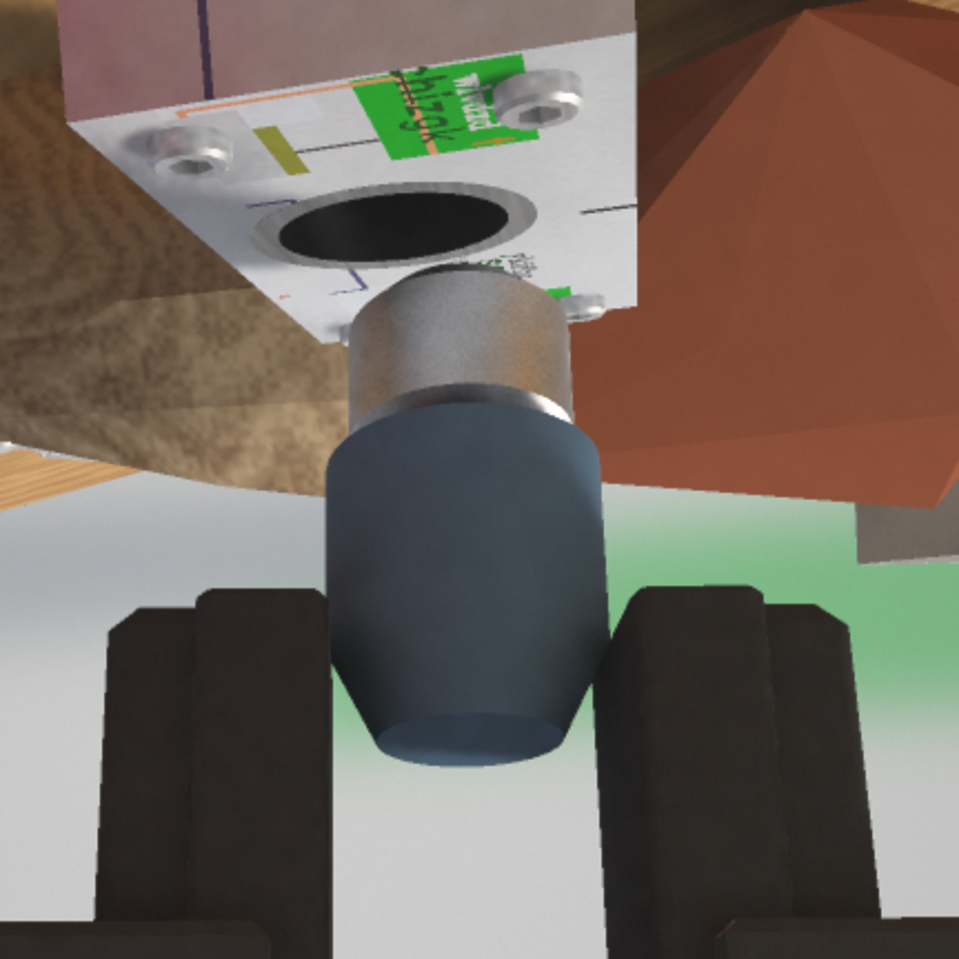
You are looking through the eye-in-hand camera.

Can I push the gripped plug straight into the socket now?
No. Swing the gripped plug's tail end 2° right and 21° away from the camera, pivoting on its leading end. Shift the gripped plug 4.4 mm left and 2.1 mm towards the camera. Then push it straight in.
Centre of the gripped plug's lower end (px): [457, 309]
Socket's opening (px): [393, 229]
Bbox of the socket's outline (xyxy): [279, 191, 508, 261]
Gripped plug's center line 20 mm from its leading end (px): [463, 547]
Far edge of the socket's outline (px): [397, 259]
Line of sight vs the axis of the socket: 74°
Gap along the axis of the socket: 5.9 mm
